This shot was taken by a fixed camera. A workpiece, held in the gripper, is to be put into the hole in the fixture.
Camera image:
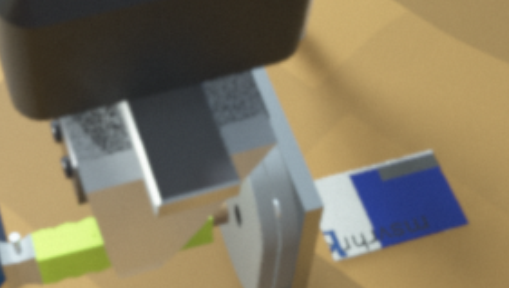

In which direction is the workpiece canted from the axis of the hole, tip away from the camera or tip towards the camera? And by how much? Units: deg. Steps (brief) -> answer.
If it were straight, the workpiece would be seen about 79° from end-on
It's seen about 81° from end-on
Its rear end leans 81 - 79 = 2° away from the camera, so its tip points towards the camera
So: towards, 2°
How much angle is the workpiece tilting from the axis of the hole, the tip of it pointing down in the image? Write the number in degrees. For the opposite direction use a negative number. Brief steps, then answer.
Tip at (226, 212)
50 mm back along its center line: (55, 255)
If it were straight, that would be at (56, 257)
The difference has a component of 2.5 px up in the image
At about 3.58 px/mm, that's 2.5 / 3.58 = 0.7 mm
Its rear end leans asin(0.7 / 50) = 1° that way, so its tip points down in the image
So: +1
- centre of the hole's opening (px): (238, 215)
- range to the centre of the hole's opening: 31.7 cm
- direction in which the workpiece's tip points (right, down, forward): [0.96, -0.24, 0.15]
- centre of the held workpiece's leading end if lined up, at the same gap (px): (228, 218)
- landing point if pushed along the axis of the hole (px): (236, 209)
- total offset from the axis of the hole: 1.9 mm
